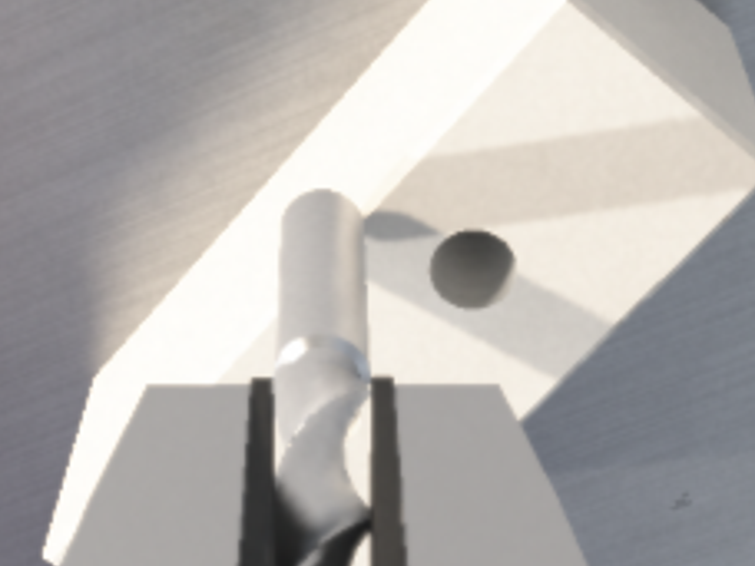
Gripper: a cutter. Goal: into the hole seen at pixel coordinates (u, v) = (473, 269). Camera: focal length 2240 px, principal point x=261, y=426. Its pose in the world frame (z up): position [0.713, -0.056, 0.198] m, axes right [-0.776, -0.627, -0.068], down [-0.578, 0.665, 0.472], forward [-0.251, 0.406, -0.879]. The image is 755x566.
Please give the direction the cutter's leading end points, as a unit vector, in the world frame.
[0.04, 0.02, -1.00]

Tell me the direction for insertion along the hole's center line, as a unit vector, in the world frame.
[0.00, 0.00, -1.00]

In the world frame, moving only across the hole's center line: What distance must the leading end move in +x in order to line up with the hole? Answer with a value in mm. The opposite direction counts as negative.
-13.9

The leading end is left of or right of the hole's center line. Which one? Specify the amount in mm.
13.8 mm left

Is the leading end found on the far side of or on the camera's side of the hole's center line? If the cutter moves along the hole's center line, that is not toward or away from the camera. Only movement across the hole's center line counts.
Camera's side

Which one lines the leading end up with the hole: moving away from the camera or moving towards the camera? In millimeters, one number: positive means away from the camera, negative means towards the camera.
5.1

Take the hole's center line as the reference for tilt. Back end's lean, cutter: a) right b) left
a

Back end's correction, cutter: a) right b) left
b

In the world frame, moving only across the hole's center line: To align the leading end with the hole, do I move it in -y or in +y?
-y
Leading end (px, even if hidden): x=321, y=224
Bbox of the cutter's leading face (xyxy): [288, 193, 355, 255]
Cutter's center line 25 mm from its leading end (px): x=322, y=349
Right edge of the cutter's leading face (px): x=355, y=224
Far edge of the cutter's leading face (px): x=321, y=255
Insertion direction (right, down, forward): [0.07, -0.47, 0.88]
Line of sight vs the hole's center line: 24°
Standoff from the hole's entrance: 2.5 mm
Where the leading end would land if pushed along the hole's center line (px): x=323, y=213
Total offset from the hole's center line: 14.7 mm
